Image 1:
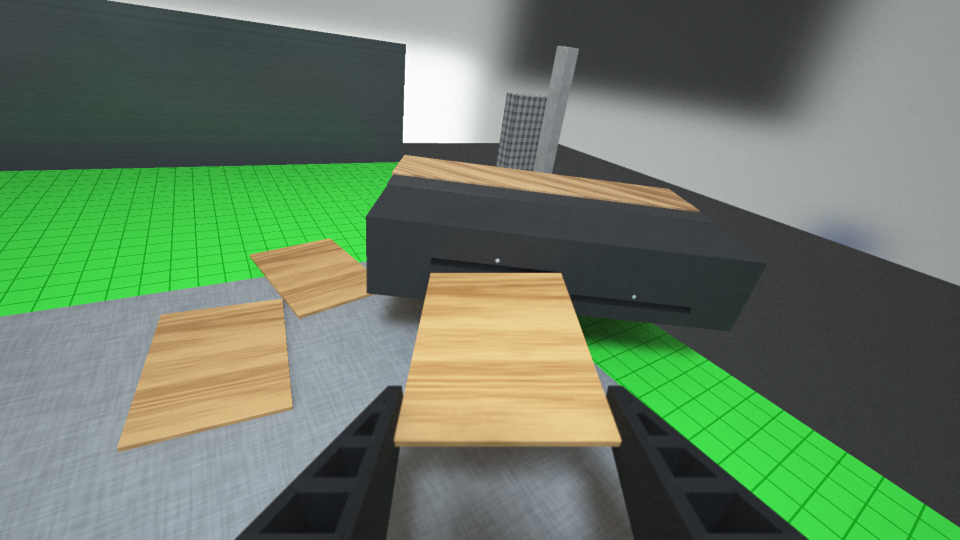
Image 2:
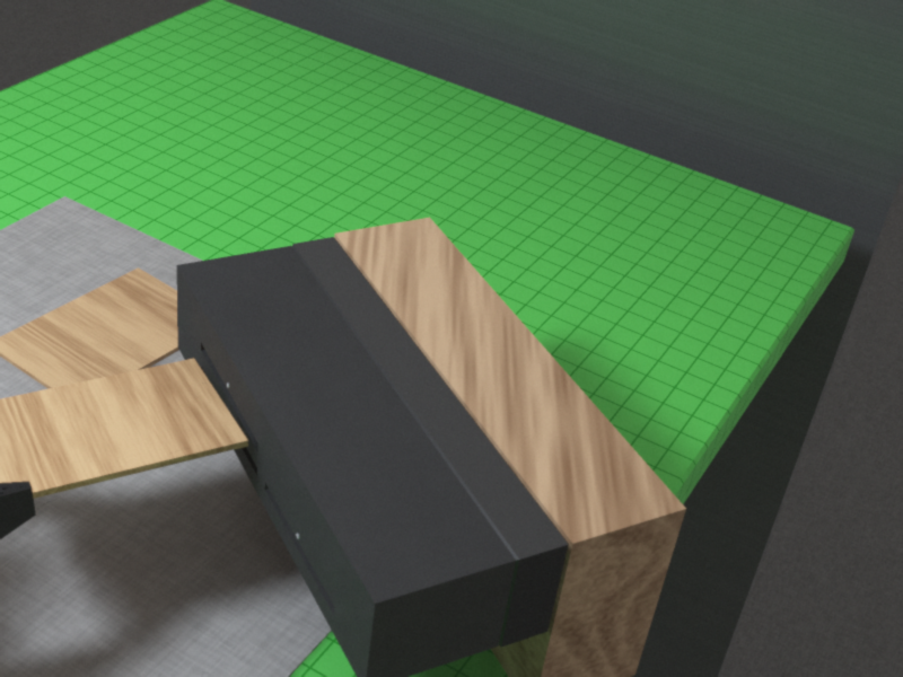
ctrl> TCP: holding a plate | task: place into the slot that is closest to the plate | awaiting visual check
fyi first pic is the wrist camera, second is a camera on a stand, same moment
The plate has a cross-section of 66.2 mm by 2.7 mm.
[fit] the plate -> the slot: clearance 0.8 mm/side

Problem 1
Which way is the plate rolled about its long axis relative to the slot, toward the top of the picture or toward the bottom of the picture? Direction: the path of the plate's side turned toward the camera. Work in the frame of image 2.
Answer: up
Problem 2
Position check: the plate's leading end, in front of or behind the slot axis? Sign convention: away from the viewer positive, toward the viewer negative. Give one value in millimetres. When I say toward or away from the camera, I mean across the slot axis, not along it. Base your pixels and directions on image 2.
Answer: 1.2
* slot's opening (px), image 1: (496, 268)
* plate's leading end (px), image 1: (495, 274)
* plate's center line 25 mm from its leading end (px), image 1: (497, 302)
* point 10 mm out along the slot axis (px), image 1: (496, 278)
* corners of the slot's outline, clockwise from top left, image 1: (430, 257), (561, 272), (559, 279), (430, 265)
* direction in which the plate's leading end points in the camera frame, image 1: [0.00, -0.49, 0.87]
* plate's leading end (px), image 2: (220, 399)
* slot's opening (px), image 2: (228, 394)
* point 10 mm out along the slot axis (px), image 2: (204, 400)
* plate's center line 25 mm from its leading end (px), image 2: (159, 413)
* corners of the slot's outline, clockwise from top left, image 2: (201, 342), (258, 443), (257, 451), (201, 350)
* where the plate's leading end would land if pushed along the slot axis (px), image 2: (228, 398)
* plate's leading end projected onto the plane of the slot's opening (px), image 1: (495, 271)
